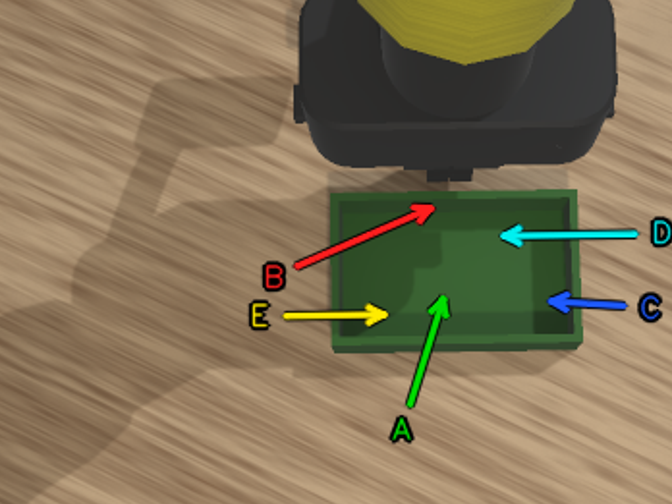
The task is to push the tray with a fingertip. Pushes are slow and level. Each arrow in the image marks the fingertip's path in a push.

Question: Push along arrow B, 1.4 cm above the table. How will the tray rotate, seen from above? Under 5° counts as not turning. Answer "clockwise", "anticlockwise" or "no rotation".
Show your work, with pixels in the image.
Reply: The push goes from (297, 266) to (430, 208).
In the image, it goes mostly right.
The center of mass is at (454, 274).
The push's line passes above the center of mass.
Pushing right, above the center of mass, turns it clockwise.
Answer: clockwise
